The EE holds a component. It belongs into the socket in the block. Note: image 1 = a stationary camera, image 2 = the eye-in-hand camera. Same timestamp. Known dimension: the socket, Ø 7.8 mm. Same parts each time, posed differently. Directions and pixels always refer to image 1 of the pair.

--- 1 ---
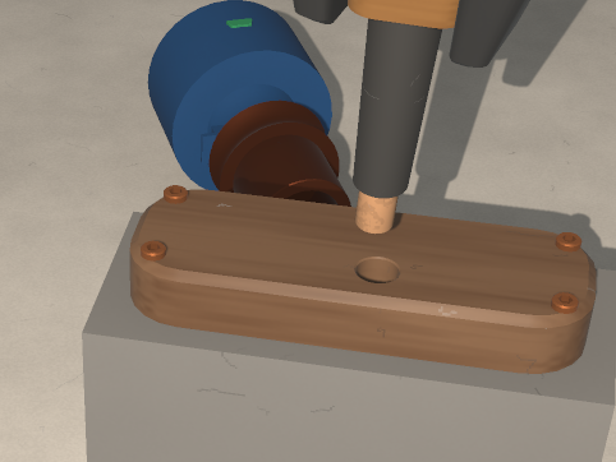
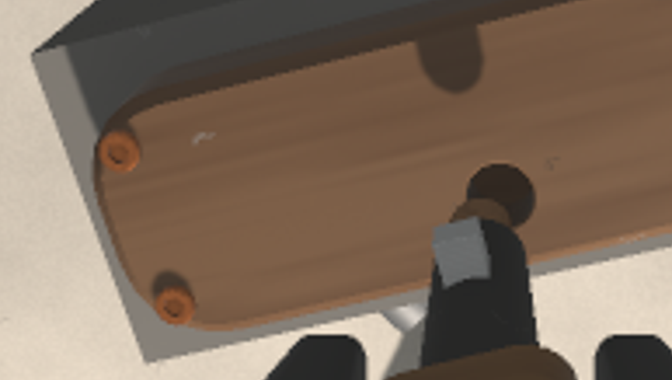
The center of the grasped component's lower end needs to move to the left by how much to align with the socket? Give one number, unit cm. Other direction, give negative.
-0.1
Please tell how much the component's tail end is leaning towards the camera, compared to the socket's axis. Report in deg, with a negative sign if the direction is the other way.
+5
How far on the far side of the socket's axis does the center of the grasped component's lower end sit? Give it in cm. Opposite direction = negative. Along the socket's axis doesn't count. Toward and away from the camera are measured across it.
0.0
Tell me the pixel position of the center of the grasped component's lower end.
(374, 222)
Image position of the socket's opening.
(377, 269)
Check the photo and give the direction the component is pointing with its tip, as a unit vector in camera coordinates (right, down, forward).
[-0.03, 0.69, 0.72]

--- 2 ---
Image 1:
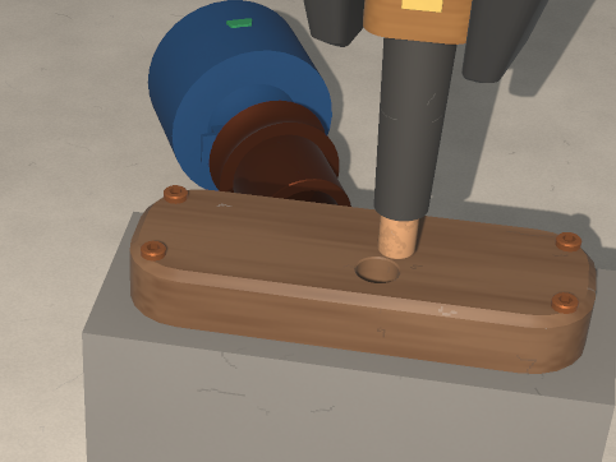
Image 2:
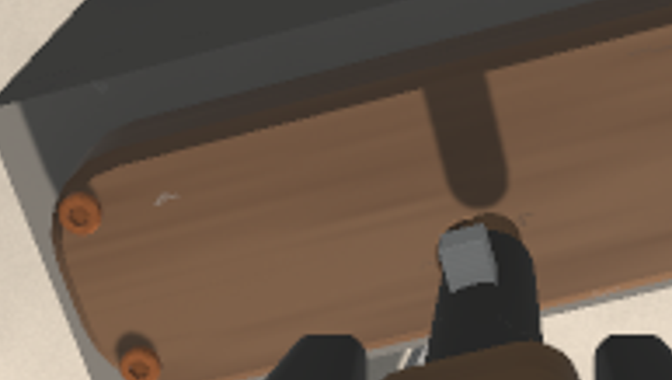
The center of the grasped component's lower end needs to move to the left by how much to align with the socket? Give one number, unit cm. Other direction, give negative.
+0.3
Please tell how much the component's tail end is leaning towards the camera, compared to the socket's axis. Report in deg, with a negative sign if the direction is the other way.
0
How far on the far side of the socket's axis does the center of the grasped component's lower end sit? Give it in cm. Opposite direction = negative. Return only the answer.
+0.2
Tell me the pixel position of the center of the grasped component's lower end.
(396, 248)
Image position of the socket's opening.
(377, 269)
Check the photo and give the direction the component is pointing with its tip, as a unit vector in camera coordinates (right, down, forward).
[0.00, 0.75, 0.66]
